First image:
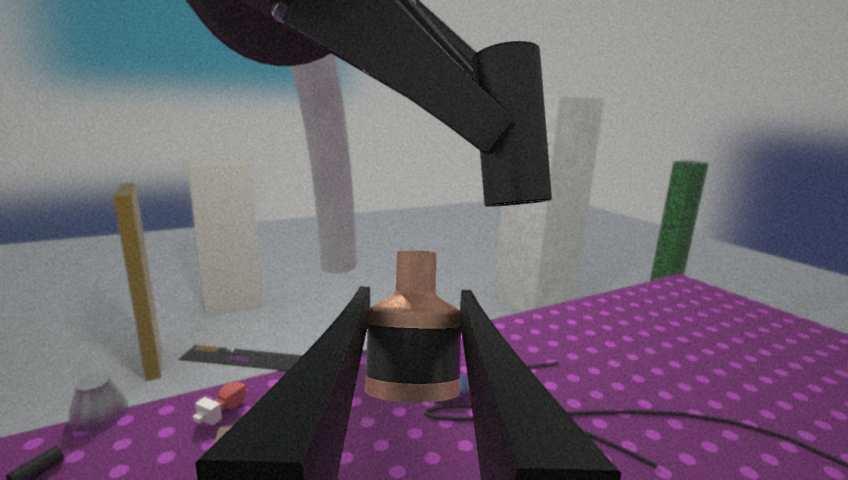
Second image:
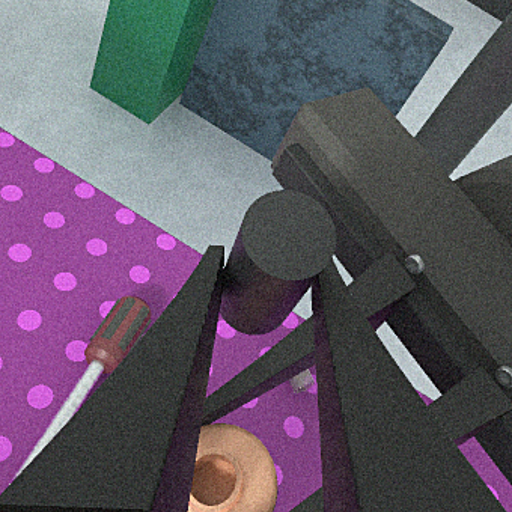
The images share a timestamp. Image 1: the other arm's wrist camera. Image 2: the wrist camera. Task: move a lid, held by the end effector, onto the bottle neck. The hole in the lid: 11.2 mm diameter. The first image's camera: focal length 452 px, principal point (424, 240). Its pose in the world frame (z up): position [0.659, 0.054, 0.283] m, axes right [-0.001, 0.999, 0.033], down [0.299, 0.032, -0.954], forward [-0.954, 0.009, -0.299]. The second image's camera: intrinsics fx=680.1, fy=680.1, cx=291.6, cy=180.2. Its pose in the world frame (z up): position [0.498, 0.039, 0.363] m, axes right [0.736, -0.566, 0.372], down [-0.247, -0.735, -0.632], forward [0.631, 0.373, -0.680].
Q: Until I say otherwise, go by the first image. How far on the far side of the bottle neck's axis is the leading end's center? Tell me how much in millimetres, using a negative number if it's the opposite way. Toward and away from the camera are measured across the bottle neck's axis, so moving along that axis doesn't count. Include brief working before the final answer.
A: Leading end at (517, 203), bottle neck at (416, 252)
Gap along the axis ≈ 8.8 mm
Pushed straight on, it lands at (517, 245)
Its miss has a component of 8.7 px towards the camera
Scale that way ≈ 0.43 px/mm
Offset = 8.7 / 0.43 = 20.2 mm
So: -20.2
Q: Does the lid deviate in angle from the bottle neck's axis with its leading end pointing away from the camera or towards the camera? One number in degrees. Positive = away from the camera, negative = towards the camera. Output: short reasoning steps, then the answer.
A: Leading end at (517, 203)
30 mm back along its center line: (506, 59)
If it were straight, that would be at (518, 67)
The difference has a component of 10.7 px towards the camera
At about 2.44 px/mm, that's 10.7 / 2.44 = 4.4 mm
Its back end leans asin(4.4 / 30) = 8° that way, so its leading end points away from the camera
So: 8
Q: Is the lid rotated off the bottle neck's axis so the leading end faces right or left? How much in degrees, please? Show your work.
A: Leading end at (517, 203)
30 mm back along its center line: (506, 59)
If it were straight, that would be at (518, 67)
The difference has a component of 14.9 px left
At about 4.76 px/mm, that's 14.9 / 4.76 = 3.1 mm
Its back end leans asin(3.1 / 30) = 6° that way, so its leading end points right
So: Right, 6 degrees
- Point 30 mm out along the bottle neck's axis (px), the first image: (420, 138)
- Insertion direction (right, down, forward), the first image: [-0.03, 0.99, -0.12]
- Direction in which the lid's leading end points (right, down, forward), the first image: [0.09, 1.00, 0.02]
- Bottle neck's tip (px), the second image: (212, 479)
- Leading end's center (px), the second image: (253, 297)
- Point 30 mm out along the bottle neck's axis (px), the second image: (197, 459)
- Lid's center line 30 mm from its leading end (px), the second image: (288, 236)
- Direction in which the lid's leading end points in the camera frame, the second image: [-0.22, 0.45, 0.87]
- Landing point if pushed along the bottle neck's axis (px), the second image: (254, 312)
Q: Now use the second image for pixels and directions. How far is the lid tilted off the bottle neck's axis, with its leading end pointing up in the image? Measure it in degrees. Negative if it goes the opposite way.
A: 1
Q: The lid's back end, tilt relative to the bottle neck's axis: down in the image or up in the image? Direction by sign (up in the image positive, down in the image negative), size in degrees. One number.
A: -1
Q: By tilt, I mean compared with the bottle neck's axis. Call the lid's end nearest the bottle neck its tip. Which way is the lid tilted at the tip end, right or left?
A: Left
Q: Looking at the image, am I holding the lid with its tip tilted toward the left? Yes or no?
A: Yes
